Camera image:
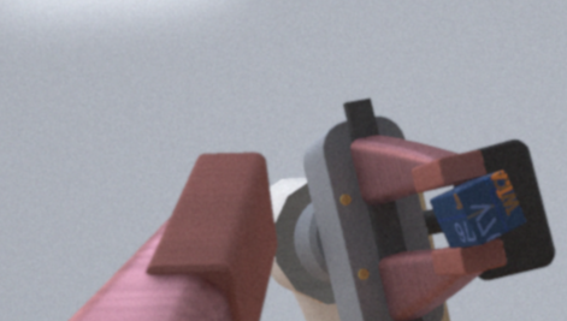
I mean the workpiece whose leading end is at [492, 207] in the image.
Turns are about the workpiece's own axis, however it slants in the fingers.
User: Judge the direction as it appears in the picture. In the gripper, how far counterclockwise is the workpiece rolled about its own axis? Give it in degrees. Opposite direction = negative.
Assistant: 11
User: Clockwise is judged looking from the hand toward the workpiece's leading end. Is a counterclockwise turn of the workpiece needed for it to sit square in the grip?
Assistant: yes
